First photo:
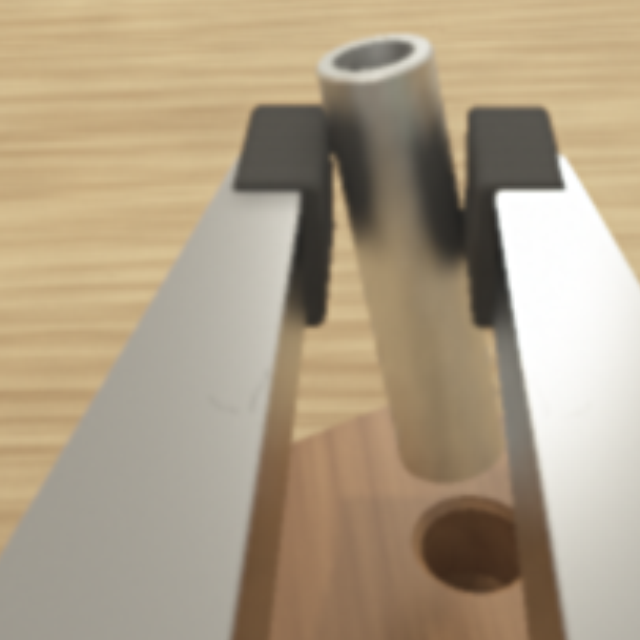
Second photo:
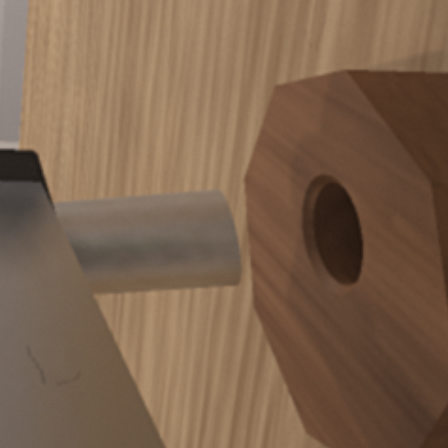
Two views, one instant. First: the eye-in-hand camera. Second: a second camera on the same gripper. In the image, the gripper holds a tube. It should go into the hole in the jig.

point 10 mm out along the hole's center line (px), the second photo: [264, 230]
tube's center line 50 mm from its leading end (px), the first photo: [384, 108]
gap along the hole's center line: 1.42 cm
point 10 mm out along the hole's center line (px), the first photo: [476, 487]
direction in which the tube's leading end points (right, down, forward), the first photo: [0.19, 0.93, 0.33]
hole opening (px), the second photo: [330, 232]
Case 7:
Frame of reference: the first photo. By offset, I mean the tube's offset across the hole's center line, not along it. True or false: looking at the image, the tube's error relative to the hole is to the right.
False
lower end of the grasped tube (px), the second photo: [226, 236]
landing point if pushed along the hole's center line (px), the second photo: [316, 239]
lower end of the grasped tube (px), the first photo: [451, 446]
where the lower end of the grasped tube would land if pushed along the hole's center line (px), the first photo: [449, 525]
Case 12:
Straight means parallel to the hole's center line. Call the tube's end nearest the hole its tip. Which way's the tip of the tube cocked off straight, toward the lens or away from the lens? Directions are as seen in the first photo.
Toward
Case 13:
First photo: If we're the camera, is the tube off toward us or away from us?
away from us
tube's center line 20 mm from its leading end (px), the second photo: [97, 245]
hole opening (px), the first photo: [474, 542]
